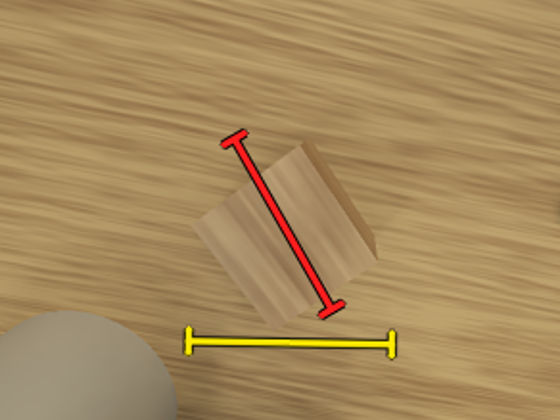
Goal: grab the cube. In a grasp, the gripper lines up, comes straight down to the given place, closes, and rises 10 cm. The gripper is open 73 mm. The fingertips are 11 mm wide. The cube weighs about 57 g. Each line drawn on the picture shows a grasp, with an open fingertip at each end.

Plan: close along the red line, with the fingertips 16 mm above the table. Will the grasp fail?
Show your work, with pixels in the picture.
Open fingertips: (234, 138) and (331, 309)
Way in: clear.
The fingers overlap it by 30 mm from their tips.
Width at the pads: 47 mm
Once gripped, the pads press on it about 5° from head-on.
Weight: about 57 g
Center of mass: (292, 231), 3 mm horizontally from the middle of where it's gripped
The pads can hold that.
Answer: No.
